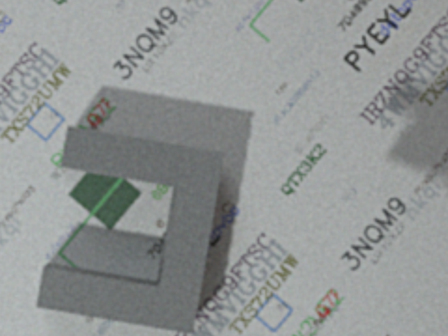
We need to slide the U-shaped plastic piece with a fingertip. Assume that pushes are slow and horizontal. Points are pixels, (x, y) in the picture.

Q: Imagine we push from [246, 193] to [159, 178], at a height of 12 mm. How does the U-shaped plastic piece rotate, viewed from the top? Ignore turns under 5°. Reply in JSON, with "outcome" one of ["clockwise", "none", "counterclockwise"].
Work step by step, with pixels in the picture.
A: In the picture, it goes mostly left.
The center of mass is at [143, 231].
The push's line passes above the center of mass.
Pushing left, above the center of mass, turns it counterclockwise.
Answer: {"outcome": "counterclockwise"}
